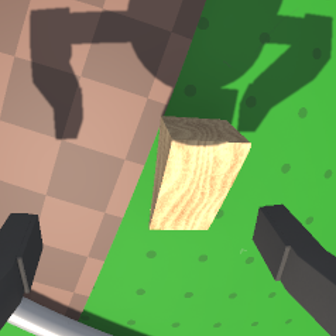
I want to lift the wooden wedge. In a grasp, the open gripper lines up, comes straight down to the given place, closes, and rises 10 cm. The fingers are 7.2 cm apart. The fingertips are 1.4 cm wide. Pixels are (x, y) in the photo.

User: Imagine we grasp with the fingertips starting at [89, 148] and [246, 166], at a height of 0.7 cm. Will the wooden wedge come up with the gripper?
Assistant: Yes.
